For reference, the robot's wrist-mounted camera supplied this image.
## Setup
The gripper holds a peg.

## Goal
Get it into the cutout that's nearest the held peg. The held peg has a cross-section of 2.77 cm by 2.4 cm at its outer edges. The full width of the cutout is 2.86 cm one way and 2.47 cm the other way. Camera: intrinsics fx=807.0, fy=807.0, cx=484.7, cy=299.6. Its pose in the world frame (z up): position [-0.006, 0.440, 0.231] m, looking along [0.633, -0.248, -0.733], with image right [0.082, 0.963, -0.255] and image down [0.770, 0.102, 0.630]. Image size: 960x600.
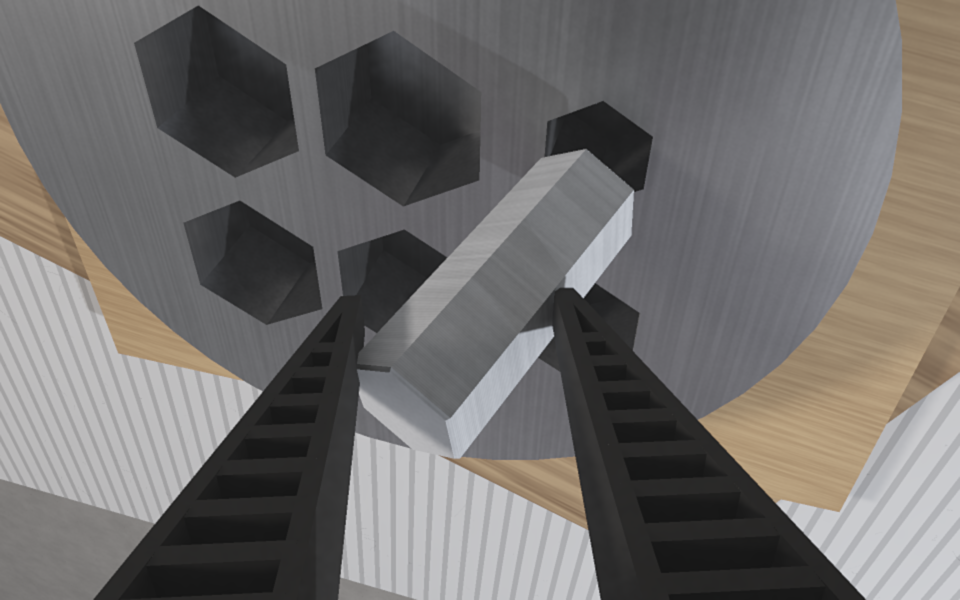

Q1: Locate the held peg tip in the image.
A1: [587, 194]
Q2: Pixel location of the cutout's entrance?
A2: [596, 155]
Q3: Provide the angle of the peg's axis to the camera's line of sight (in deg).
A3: 49 degrees
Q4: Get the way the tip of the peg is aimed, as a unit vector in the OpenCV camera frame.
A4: [0.56, -0.65, 0.51]
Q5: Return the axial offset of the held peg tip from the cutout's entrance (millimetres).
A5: 9.2 mm
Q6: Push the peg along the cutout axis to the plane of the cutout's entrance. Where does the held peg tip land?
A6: [593, 174]
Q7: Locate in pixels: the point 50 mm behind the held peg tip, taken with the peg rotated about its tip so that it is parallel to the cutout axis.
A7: [544, 336]
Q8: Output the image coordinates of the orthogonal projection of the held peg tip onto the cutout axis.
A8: [589, 175]
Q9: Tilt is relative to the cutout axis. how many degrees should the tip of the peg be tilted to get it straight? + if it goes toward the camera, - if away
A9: -13°
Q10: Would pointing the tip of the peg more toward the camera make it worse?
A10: Yes
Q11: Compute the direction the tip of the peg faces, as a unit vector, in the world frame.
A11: [-0.13, 0.35, -0.93]
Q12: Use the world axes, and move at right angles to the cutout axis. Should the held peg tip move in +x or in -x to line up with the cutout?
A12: -x
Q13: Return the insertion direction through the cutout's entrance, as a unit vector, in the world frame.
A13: [0.00, 0.00, -1.00]
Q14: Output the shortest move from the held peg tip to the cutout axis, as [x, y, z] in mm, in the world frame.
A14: [-5.2, 0.5, 0.0]
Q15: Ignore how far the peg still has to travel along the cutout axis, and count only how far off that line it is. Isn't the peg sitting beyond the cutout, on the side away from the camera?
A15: Yes
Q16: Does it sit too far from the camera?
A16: Yes.
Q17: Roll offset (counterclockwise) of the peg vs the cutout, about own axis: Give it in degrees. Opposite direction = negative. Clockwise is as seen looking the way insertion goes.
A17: +3
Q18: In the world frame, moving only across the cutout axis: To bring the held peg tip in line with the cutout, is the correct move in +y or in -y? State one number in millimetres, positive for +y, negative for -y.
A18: +0.5
